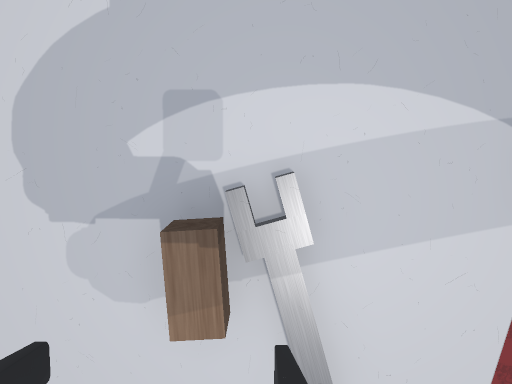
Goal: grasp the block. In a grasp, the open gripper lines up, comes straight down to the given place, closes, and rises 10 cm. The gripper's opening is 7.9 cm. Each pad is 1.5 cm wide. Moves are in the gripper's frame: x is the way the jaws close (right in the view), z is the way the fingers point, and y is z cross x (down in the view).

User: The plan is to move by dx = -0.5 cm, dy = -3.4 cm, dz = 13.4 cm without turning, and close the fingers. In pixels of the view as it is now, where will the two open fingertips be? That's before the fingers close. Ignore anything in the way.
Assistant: (141, 207) and (262, 209)

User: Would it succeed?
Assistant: No

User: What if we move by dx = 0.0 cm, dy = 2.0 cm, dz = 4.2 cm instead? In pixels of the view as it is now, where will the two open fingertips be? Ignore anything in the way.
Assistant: (97, 355) and (271, 357)

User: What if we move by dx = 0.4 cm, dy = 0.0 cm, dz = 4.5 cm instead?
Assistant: (107, 310) and (280, 312)

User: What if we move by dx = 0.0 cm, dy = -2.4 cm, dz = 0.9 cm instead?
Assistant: (58, 284) and (274, 287)

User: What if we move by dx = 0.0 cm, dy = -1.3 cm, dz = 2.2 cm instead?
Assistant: (75, 300) and (273, 303)

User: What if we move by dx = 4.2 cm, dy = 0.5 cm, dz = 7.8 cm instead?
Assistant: (201, 295) and (349, 297)

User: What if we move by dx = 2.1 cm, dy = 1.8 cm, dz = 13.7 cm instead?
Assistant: (181, 282) and (299, 284)

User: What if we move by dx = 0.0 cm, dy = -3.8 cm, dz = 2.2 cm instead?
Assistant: (73, 239) and (274, 241)
